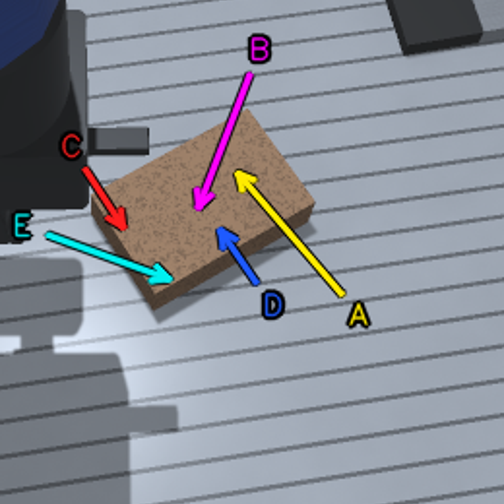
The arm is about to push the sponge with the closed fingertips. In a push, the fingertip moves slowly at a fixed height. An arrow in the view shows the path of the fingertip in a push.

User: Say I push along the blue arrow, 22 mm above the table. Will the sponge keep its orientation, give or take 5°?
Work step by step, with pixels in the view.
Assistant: The push goes from [256, 282] to [220, 230].
In the view, it goes mostly up.
The center of mass is at [201, 208]. Projected to the push's height, it's at [202, 202].
The push's line passes through the center of mass.
Pushing up, through the center of mass, slides it with almost no turn.
Answer: Yes.
